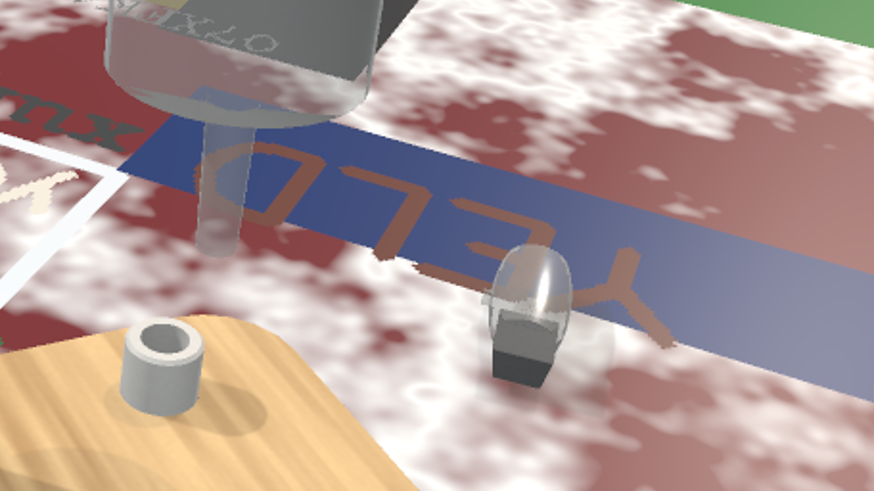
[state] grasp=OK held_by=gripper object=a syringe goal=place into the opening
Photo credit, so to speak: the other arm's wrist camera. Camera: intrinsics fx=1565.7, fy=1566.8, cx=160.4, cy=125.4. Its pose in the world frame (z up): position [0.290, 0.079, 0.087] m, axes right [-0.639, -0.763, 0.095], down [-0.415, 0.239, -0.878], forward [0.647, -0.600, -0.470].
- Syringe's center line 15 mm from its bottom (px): [232, 104]
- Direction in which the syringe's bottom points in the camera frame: [-0.08, 0.90, 0.44]
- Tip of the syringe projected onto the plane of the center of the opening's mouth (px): [197, 390]

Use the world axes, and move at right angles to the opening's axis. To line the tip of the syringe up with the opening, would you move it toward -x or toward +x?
+x

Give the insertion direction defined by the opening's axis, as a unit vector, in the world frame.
[0.00, 0.00, -1.00]

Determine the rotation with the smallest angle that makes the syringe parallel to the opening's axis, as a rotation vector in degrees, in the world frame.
[-1, -2, 0]
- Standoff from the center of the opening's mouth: 1.70 cm

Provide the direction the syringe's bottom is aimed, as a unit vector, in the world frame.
[-0.04, 0.02, -1.00]
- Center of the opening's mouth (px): [165, 338]
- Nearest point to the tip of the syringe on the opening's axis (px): [181, 199]

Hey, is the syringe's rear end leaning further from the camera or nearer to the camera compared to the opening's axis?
Further

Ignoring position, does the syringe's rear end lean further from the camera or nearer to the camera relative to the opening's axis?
Further
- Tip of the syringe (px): [216, 247]

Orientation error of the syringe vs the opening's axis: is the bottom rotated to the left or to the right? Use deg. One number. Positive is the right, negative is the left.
+1

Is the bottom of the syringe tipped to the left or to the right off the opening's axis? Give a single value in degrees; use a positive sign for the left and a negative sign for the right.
-1

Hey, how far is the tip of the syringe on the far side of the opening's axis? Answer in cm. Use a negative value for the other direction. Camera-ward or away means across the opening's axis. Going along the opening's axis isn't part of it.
-0.80

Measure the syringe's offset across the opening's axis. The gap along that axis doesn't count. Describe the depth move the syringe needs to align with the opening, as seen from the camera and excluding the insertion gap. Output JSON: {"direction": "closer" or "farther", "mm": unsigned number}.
{"direction": "farther", "mm": 8.0}
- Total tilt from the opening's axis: 2 degrees
